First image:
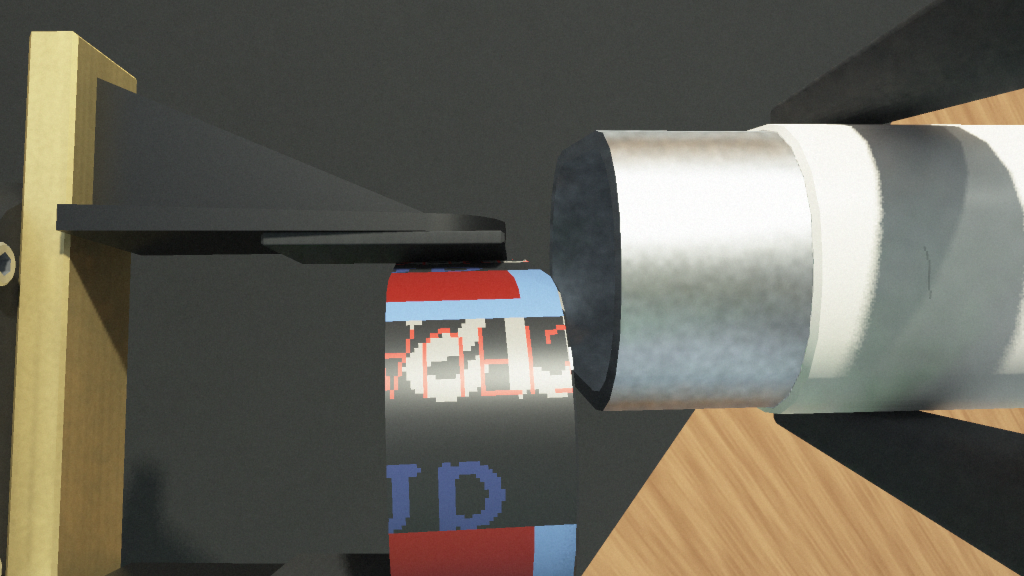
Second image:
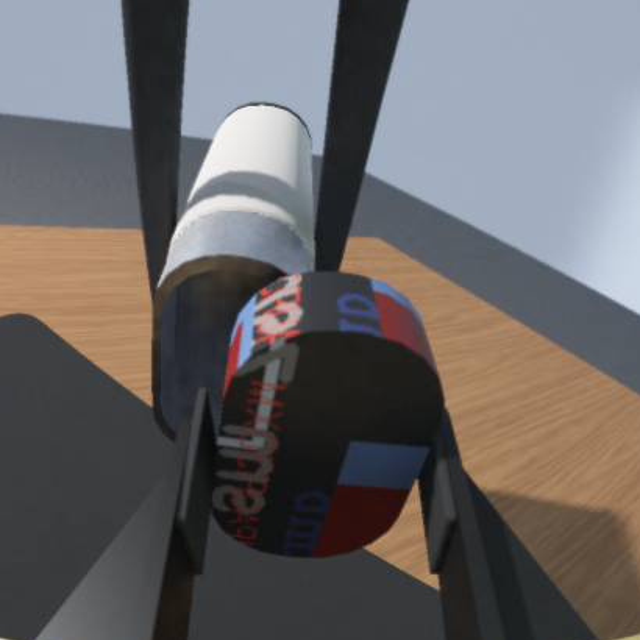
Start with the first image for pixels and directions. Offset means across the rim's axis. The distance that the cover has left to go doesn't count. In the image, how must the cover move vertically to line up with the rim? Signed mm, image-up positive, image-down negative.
+17.5 mm
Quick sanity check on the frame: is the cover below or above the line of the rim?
Below
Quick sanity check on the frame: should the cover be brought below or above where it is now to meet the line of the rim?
Above
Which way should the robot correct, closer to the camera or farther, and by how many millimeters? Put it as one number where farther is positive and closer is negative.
-3.0 mm
